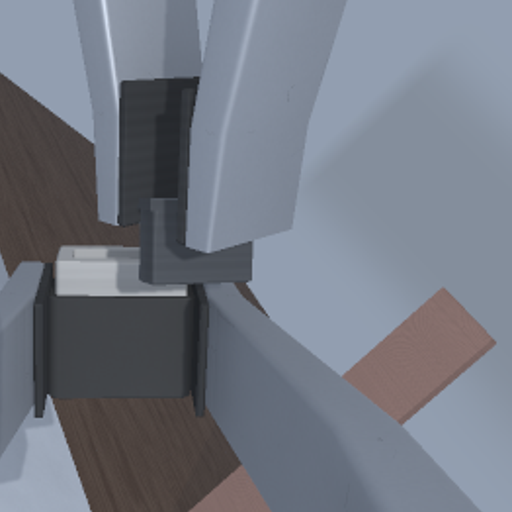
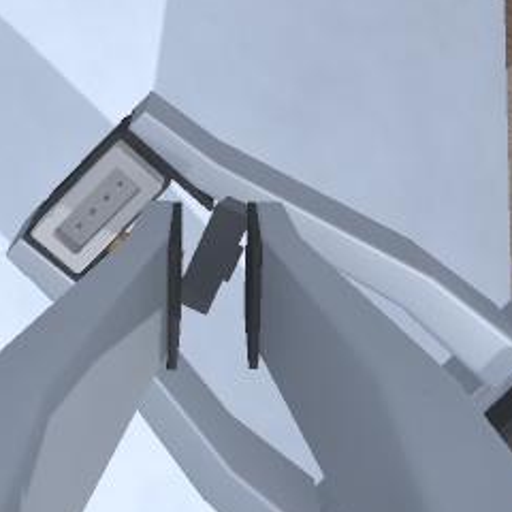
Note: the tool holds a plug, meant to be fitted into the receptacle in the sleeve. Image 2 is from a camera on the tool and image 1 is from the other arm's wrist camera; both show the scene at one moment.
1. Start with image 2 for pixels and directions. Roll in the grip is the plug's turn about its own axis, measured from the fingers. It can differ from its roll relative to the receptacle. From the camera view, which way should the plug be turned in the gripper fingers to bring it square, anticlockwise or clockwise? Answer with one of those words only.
anticlockwise

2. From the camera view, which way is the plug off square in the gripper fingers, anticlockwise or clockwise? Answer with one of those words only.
clockwise

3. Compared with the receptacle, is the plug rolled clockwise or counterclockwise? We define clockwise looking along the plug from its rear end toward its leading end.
Counterclockwise

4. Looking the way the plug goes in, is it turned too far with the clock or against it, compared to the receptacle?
Against it

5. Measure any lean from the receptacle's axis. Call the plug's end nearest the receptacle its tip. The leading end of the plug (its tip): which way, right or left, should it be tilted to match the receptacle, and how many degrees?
Left, 8°

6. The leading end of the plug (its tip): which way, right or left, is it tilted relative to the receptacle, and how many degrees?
Right, 8°
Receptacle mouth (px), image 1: [122, 253]
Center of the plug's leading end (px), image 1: [196, 281]
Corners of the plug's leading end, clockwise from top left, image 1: [137, 281], [235, 277], [253, 282], [152, 285]
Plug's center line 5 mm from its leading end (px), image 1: [196, 253]
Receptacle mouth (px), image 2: [96, 211]
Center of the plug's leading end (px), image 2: [222, 243]
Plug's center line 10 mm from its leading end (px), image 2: [215, 253]
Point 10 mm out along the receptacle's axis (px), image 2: [87, 226]
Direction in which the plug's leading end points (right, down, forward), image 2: [0.01, -0.10, 0.99]
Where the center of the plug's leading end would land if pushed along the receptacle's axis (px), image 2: [222, 241]
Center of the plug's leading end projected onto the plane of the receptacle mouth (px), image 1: [195, 287]

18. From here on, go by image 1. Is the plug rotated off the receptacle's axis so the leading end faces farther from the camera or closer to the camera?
Closer

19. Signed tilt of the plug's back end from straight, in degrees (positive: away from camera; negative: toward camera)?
+10°

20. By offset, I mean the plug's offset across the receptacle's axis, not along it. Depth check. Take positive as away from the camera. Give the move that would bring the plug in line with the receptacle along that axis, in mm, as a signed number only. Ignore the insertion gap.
+22.7

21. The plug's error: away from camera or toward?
Toward the camera.
